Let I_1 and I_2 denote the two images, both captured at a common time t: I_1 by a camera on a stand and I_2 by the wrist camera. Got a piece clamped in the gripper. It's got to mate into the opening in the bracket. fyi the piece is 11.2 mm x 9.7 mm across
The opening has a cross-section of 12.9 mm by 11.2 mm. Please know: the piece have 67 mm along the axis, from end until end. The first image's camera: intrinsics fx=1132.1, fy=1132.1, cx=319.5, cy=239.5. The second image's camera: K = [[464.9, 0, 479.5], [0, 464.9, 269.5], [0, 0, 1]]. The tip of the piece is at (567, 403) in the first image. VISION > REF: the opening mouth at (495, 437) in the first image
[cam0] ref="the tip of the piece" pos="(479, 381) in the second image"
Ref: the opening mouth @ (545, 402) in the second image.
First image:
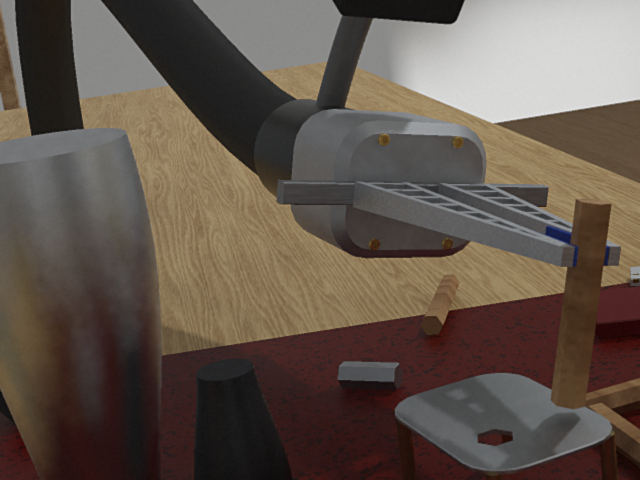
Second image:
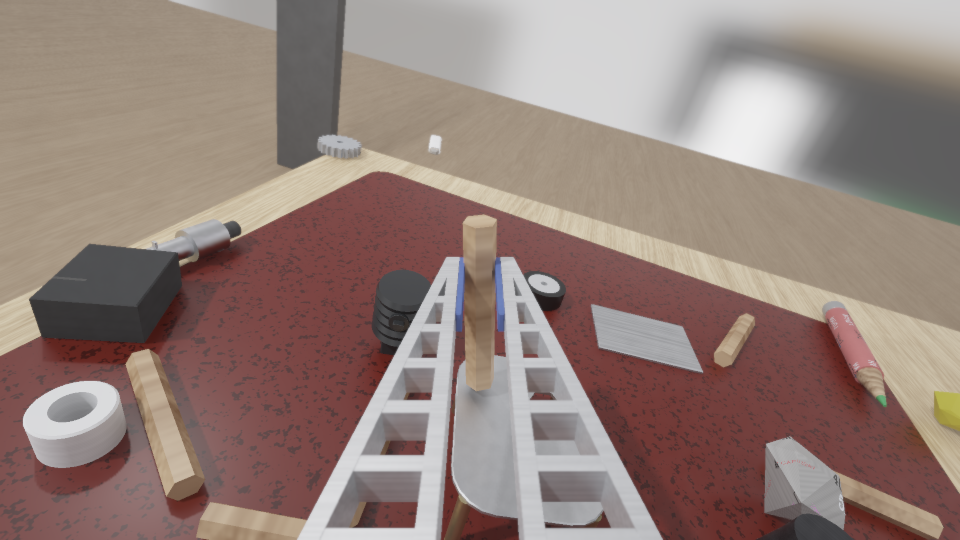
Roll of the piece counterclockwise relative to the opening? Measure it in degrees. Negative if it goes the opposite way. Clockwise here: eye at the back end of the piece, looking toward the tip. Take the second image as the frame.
16
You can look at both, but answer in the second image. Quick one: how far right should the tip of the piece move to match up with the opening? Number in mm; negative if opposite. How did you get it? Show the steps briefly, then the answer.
Tip at (479, 381), opening at (545, 402)
Gap along the axis ≈ 4.1 mm
Pushed straight in, it lands at (477, 388)
Its miss has a component of 68.2 px left
Scale that way ≈ 2.58 px/mm
Offset = 68.2 / 2.58 = 26.4 mm
So: 26.4
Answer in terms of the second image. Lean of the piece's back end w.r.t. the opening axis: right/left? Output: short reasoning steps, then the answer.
Tip at (479, 381)
50 mm back along its center line: (479, 268)
If it were straight, that would be at (512, 273)
The difference has a component of 32.5 px left
At about 2.99 px/mm, that's 32.5 / 2.99 = 10.9 mm
Its back end leans asin(10.9 / 50) = 13° that way, so its tip points right
So: Left
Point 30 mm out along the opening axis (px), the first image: (485, 349)
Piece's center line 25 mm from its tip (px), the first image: (577, 329)
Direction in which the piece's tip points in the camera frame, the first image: [-0.08, 0.98, 0.19]
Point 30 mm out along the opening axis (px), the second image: (569, 345)
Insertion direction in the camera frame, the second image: [-0.22, 0.83, 0.51]
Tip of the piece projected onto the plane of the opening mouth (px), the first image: (568, 415)
